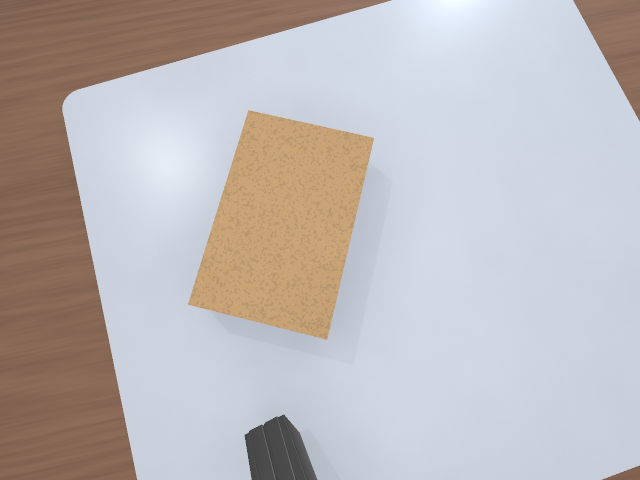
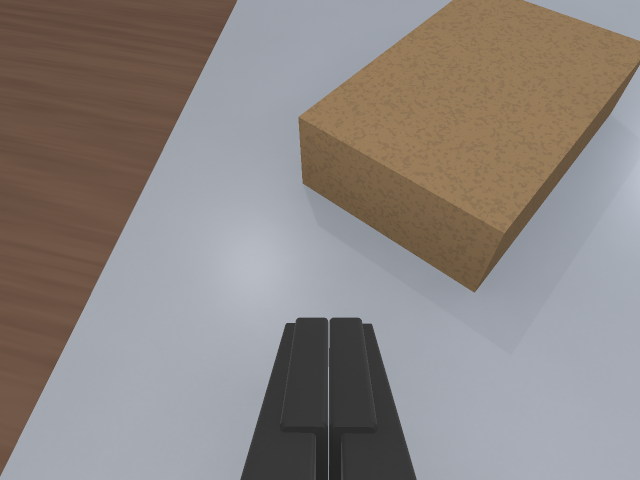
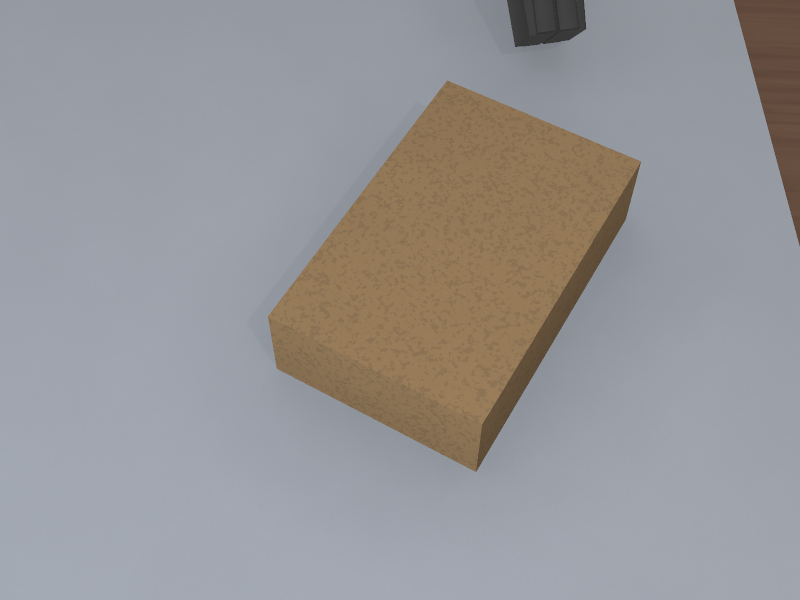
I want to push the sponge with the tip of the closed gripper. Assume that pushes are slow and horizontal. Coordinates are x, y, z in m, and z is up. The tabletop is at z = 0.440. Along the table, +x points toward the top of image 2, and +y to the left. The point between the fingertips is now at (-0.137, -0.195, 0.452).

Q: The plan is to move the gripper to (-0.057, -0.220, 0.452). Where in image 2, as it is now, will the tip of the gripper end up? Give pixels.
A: (405, 117)

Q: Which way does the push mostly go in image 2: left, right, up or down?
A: up

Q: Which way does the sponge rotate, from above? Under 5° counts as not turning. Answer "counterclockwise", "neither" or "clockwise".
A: clockwise
